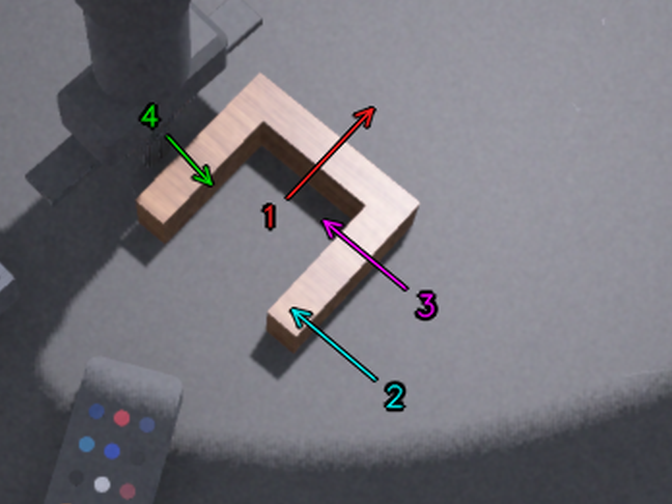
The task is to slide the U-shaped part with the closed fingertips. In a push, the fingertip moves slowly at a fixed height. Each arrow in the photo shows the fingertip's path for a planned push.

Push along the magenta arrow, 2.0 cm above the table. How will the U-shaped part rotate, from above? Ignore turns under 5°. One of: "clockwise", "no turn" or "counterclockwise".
no turn
